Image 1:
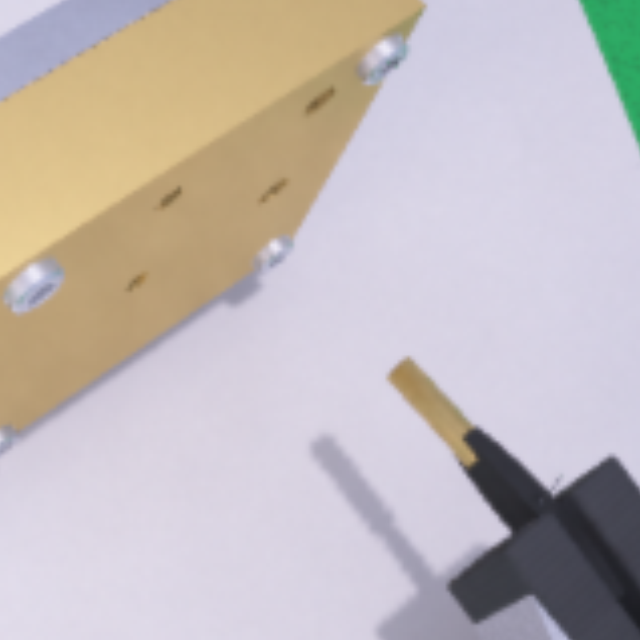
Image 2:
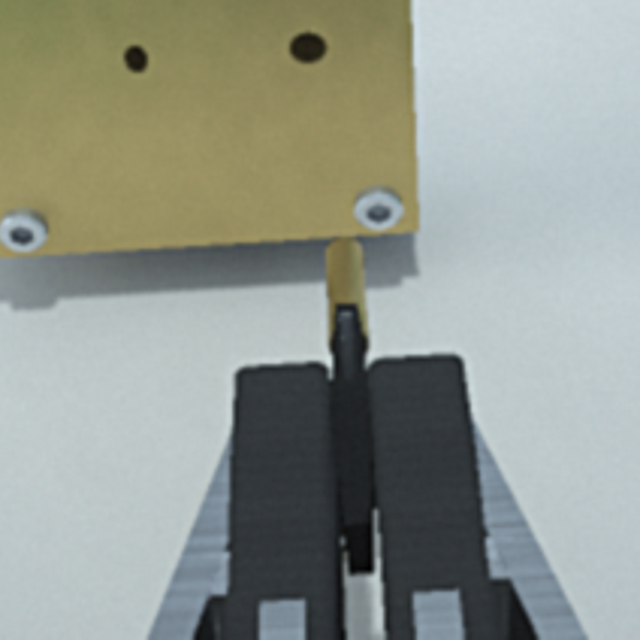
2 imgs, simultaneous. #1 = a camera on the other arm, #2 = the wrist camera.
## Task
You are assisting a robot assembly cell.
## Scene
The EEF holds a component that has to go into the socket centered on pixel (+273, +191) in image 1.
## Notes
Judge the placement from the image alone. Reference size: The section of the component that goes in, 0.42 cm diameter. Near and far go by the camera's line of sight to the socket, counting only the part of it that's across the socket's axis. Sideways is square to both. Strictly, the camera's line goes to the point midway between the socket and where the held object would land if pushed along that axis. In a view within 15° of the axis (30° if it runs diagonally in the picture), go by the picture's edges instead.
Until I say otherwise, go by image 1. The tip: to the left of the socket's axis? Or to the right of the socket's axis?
left

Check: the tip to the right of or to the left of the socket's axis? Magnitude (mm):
1.9 mm left

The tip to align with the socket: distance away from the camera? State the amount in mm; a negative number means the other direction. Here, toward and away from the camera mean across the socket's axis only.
-10.2

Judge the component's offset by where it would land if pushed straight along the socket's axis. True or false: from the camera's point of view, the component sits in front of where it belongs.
False

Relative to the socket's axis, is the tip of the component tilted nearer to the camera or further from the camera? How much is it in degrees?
7.6 degrees further

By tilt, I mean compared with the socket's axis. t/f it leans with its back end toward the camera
true

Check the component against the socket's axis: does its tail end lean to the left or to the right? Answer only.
right
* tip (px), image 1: (398, 367)
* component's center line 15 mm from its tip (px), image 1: (479, 456)
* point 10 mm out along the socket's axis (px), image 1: (326, 254)
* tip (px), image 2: (344, 252)
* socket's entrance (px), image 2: (308, 48)
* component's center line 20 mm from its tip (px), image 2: (350, 379)
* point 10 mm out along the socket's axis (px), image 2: (308, 97)
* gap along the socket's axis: 25.0 mm
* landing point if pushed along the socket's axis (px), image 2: (337, 110)
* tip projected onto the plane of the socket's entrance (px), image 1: (273, 214)

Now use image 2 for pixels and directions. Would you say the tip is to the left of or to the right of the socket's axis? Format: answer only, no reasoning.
right

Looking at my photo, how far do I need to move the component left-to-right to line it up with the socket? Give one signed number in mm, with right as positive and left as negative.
-3.5 mm

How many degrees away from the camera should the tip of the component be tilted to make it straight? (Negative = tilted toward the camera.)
-8.8°

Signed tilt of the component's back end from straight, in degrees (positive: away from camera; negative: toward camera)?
-8.8°
